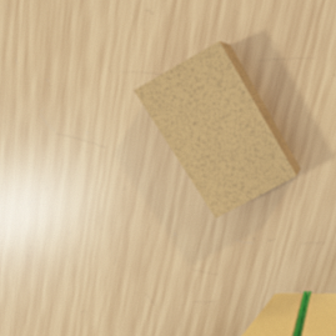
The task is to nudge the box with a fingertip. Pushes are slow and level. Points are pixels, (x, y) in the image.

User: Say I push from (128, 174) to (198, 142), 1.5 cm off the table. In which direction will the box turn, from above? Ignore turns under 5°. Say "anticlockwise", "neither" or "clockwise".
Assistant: neither
